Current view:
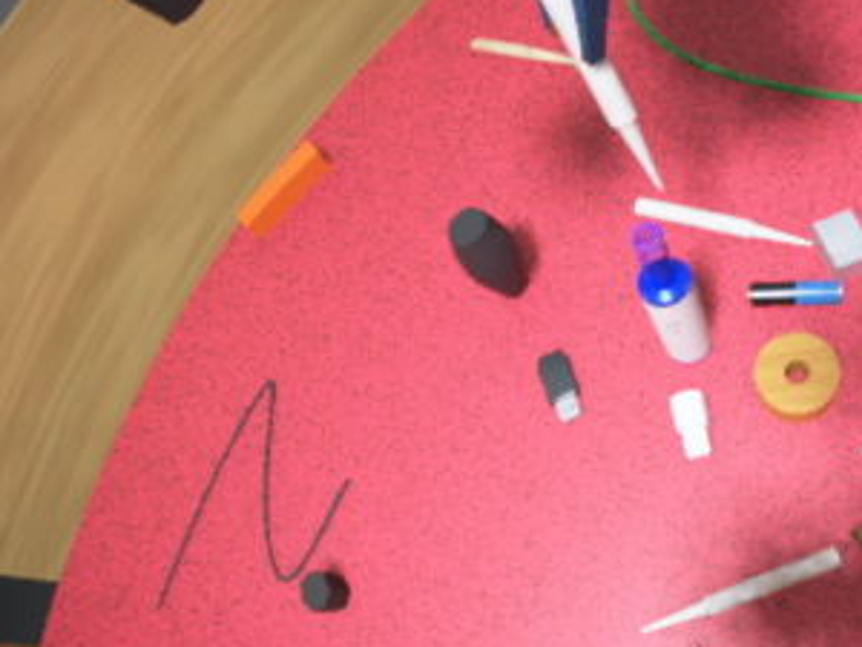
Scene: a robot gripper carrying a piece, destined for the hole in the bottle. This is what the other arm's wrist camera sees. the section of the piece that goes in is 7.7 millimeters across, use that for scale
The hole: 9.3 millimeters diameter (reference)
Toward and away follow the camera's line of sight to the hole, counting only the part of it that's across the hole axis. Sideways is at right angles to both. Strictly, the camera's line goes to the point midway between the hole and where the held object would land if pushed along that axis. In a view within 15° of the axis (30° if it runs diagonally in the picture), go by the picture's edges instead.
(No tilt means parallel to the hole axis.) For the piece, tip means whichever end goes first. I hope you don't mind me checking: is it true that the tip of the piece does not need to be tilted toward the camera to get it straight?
Yes
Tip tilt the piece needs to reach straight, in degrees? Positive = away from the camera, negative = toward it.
+18°
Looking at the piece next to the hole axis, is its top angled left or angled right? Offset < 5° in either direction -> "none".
Left
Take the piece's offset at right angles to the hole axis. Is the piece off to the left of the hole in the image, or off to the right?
It's off to the right.
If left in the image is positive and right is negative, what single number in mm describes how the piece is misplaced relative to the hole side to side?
-11.7 mm
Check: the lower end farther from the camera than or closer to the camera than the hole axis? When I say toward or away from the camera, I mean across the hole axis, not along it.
Farther
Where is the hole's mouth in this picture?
[646, 235]
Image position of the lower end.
[661, 188]
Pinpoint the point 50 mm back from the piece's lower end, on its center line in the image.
[608, 91]
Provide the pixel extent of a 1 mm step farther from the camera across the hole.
2.1
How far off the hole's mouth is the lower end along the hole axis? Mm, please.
12.9 mm
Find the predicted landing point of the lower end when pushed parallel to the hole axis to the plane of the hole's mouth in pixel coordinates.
[666, 205]
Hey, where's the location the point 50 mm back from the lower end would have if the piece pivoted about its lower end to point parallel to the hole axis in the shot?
[636, 108]
